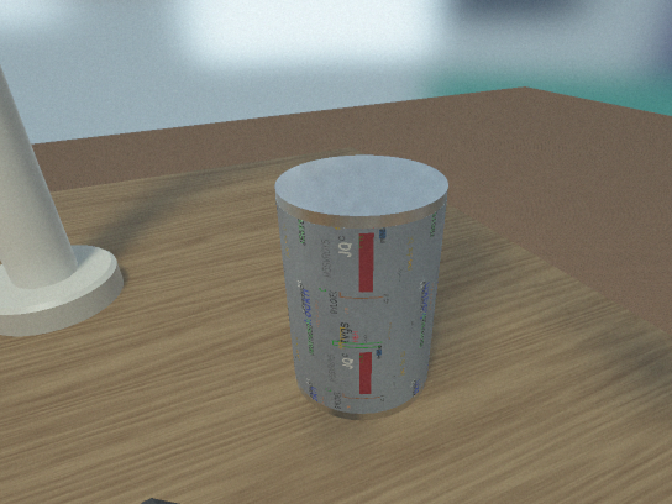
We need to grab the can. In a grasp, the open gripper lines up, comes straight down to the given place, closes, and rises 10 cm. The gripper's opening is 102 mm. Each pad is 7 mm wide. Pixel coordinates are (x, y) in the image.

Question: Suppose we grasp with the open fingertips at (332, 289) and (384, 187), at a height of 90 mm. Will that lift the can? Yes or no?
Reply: Yes
